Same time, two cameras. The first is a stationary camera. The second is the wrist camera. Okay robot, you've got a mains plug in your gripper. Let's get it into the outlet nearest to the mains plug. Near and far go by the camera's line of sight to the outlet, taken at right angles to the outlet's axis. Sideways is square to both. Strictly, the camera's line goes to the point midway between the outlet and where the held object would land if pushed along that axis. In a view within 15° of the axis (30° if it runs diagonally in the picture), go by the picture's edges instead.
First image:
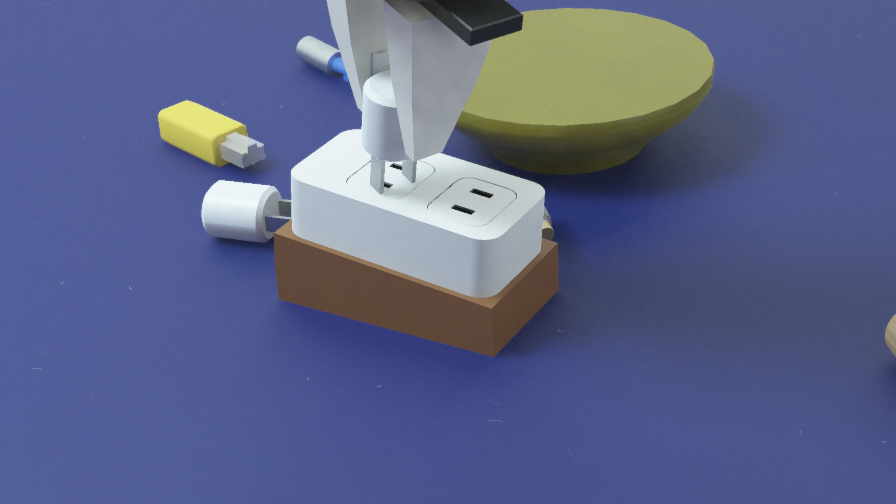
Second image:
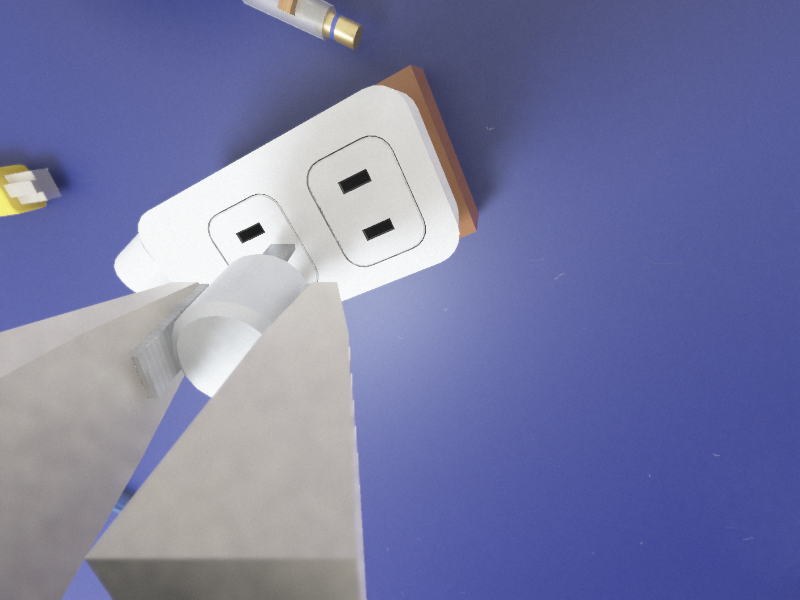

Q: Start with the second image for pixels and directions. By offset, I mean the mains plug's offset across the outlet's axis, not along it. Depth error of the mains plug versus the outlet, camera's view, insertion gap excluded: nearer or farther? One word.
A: nearer
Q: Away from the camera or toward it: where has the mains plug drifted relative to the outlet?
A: Toward it
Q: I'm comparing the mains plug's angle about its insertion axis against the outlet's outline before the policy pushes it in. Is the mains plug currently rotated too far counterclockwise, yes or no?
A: No.
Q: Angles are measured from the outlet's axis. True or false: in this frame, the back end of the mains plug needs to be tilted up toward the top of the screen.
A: True
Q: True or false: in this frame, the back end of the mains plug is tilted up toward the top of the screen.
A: False
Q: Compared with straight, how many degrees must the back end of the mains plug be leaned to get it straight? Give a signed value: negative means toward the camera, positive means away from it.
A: +4°
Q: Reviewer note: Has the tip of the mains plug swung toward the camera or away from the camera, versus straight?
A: The tip has swung 4° away from the camera.
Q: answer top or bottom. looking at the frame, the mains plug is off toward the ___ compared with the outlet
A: bottom
